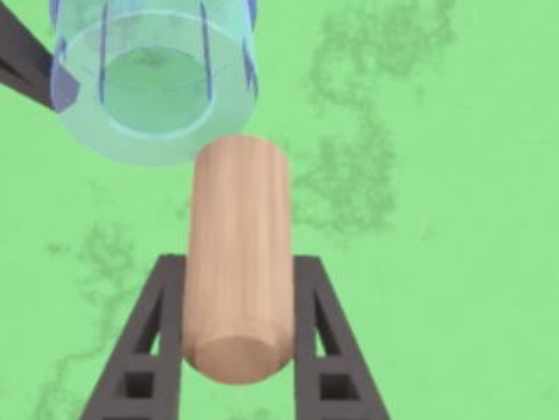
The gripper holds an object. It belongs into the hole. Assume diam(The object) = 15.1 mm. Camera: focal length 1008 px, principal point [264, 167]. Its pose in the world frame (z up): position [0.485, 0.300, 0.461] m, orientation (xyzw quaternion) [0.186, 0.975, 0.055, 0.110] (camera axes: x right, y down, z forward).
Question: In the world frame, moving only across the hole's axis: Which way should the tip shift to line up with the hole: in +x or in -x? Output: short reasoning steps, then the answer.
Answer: Move right ≈ -12.4 mm, along [-0.91, 0.32, -0.26]
Move away from the camera ≈ -14.1 mm, along [0.41, 0.70, -0.58]
x: -12.4 × -0.91 + -14.1 × 0.41 = 5.5 mm
So: +x
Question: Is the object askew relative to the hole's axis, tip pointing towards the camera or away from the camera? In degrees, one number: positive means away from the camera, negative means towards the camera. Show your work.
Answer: If it were straight, the object would be seen about 44° from end-on
It's seen about 43° from end-on
Its back end leans 44 - 43 = 1° towards the camera, so its tip points away from the camera
So: 1
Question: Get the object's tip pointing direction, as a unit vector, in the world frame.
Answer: [-0.07, -0.59, -0.80]
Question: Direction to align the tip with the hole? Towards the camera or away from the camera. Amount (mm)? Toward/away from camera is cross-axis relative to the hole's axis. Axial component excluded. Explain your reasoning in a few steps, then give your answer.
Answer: Tip at [241, 161], hole at [155, 95]
Gap along the axis ≈ 0.6 mm
Pushed straight in, it lands at [241, 158]
Its miss has a component of 68.2 px away from the camera
Scale that way ≈ 4.84 px/mm
Offset = 68.2 / 4.84 = 14.1 mm
So: Towards, 14.1 mm
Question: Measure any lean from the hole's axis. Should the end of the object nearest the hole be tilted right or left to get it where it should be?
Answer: left
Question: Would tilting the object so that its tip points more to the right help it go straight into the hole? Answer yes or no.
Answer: no
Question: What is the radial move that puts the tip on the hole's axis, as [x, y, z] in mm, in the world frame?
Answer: [5.4, -13.9, 11.4]
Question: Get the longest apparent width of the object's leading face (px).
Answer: 70 px
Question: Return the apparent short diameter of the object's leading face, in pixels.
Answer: 51 px
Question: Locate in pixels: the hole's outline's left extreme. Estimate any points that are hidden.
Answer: [98, 98]
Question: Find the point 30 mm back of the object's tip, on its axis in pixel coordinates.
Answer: [238, 312]
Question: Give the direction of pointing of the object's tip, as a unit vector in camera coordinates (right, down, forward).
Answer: [0.00, -0.69, 0.72]
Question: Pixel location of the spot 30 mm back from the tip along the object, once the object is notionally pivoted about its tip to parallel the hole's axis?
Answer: [257, 314]
